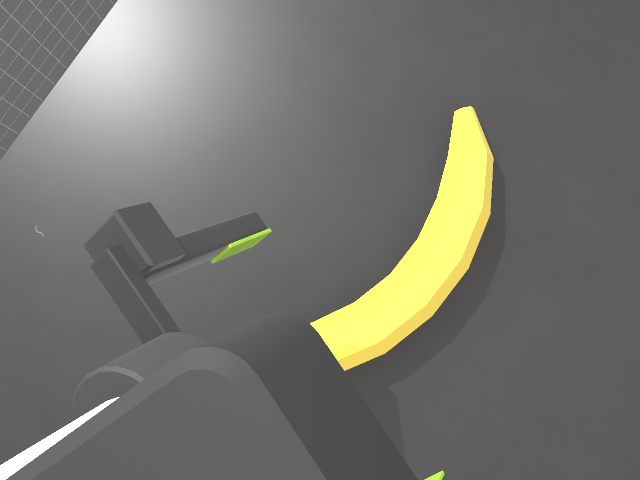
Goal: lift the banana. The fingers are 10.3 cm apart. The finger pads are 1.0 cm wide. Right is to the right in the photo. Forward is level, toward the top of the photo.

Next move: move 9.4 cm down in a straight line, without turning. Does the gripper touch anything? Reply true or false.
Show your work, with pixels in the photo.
Path of the gripper's tip: (345, 355) to (338, 342)
Height above the table: 8.6 cm to -0.8 cm
After 8.4 cm, a finger hits the table at (395, 437).
Answer: true
